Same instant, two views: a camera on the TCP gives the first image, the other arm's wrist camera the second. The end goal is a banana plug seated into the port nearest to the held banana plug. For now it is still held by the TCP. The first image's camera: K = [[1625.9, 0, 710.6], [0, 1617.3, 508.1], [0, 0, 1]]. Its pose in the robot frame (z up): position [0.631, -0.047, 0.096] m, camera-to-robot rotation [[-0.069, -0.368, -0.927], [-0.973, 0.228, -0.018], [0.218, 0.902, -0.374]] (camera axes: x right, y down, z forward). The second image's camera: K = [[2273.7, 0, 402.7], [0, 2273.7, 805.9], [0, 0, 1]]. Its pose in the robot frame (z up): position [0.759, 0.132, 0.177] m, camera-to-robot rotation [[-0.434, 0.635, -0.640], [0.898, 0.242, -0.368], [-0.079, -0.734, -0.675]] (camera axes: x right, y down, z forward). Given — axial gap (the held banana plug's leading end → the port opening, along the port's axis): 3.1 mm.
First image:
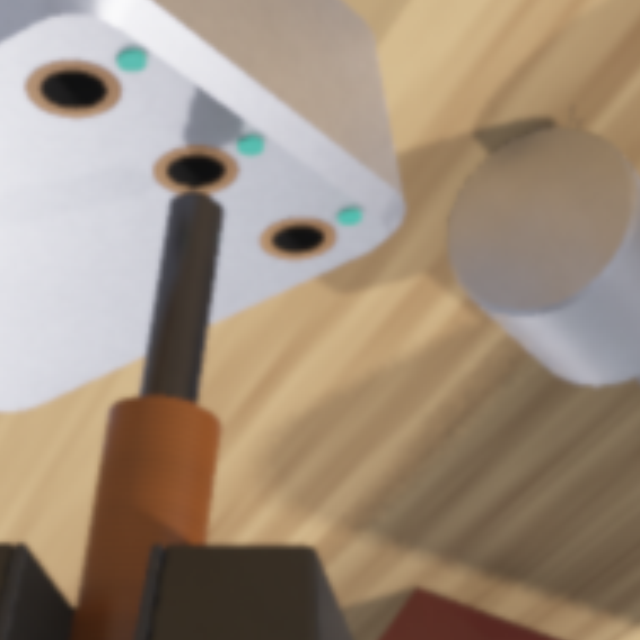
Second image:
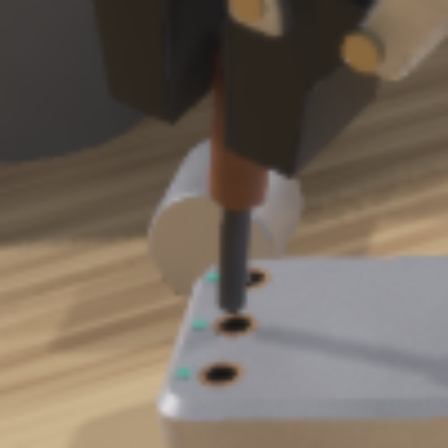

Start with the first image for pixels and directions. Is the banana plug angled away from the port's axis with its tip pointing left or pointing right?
Right
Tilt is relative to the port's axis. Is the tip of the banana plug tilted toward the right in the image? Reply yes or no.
yes
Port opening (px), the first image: (196, 170)
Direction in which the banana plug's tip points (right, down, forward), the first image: [0.00, -0.92, 0.39]
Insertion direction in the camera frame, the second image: [0.08, 0.73, 0.67]
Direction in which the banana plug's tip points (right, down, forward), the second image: [-0.11, 0.65, 0.76]
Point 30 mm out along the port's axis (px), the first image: (240, 534)
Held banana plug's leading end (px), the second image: (230, 306)
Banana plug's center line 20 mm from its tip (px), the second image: (238, 179)
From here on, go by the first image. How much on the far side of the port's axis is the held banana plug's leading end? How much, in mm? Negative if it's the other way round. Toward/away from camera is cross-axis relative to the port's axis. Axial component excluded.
-0.5
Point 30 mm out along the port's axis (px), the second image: (205, 117)
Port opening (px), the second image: (235, 325)
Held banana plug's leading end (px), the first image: (198, 201)
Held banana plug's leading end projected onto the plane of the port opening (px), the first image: (193, 167)
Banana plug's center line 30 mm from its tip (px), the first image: (141, 582)
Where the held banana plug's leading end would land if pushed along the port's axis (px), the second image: (233, 327)
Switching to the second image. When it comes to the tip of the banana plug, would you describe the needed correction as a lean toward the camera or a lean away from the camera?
Toward
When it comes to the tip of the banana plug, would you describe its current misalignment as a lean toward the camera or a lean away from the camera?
Away
